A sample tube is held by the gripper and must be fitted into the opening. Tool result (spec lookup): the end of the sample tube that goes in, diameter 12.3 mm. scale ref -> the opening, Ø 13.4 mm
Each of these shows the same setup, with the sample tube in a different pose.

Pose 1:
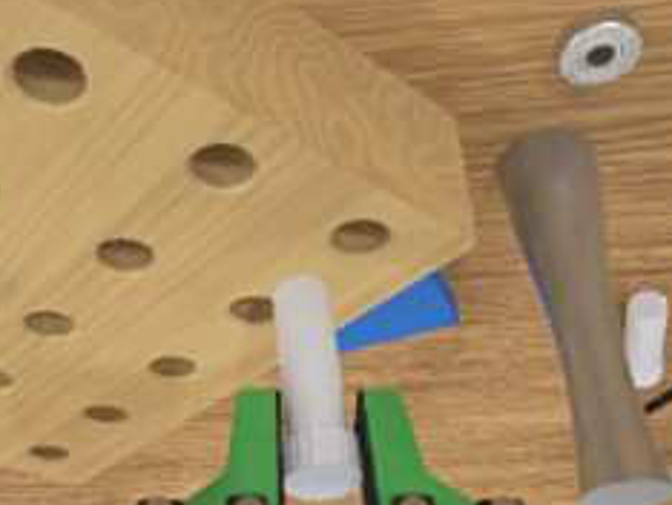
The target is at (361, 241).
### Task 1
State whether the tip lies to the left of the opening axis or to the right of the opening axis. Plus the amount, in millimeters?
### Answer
Left, 14.2 mm
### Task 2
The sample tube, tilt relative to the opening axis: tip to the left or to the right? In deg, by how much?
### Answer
Left, 4°
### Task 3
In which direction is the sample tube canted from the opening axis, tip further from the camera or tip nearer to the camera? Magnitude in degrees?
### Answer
Further, 5°
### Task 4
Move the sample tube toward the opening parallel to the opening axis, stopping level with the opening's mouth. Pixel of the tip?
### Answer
(298, 243)
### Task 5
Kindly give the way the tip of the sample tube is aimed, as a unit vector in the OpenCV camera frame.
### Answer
[-0.06, -0.78, 0.62]

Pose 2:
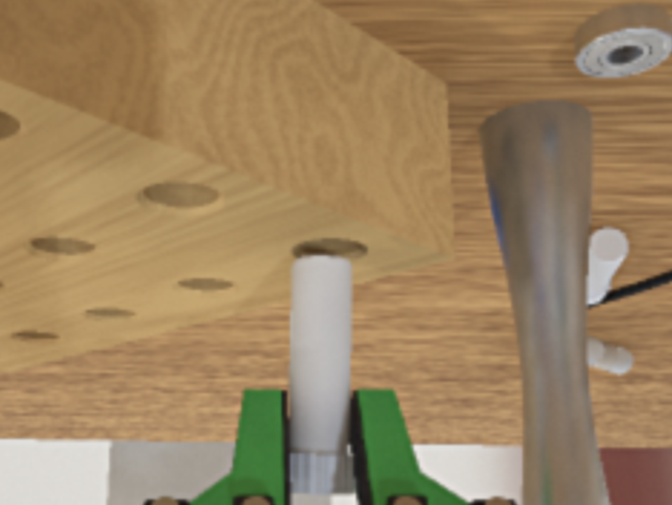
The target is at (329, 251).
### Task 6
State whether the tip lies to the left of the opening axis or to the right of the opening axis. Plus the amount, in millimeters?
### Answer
Left, 1.5 mm
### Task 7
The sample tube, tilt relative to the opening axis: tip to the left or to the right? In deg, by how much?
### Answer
Right, 2°
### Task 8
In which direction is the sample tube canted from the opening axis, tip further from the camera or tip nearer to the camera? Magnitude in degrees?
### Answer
Nearer, 6°
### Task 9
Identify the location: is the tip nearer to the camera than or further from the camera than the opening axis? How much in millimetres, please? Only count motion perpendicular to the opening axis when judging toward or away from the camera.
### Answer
Nearer, 0.5 mm
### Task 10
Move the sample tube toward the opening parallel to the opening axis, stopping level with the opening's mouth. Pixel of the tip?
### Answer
(322, 250)
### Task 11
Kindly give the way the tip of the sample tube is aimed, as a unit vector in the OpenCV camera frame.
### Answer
[0.03, -0.99, 0.15]

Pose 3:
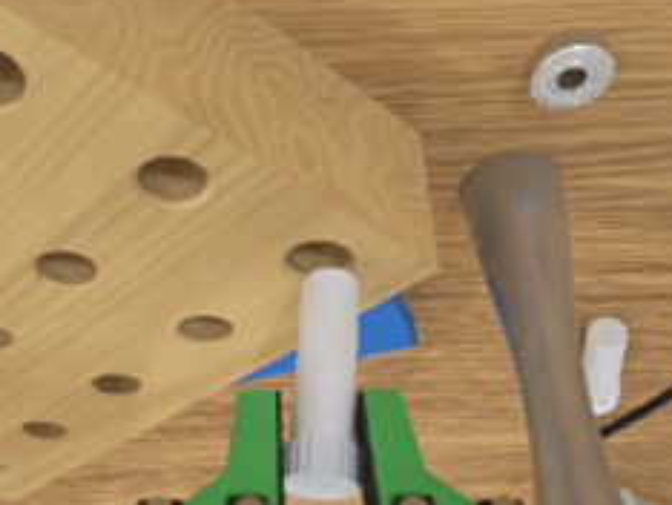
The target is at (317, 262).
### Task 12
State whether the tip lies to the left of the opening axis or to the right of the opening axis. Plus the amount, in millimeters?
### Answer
Right, 2.6 mm
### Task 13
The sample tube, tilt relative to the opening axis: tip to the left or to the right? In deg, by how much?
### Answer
Right, 6°
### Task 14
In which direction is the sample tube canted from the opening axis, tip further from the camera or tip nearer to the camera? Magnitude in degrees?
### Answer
Nearer, 1°
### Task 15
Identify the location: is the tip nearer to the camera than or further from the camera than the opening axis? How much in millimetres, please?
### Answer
Further, 3.0 mm
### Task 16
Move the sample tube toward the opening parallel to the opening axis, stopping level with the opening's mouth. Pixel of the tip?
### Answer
(330, 269)
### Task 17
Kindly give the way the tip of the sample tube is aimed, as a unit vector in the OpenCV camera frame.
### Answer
[0.09, -0.85, 0.51]
